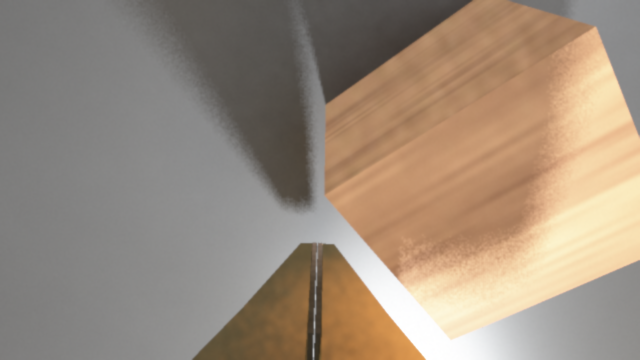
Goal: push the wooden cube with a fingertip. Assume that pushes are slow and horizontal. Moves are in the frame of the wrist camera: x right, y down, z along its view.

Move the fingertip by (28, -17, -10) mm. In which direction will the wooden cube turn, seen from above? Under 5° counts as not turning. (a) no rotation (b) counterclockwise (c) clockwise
b

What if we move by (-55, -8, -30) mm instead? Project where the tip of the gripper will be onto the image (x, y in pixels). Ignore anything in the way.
(46, 254)
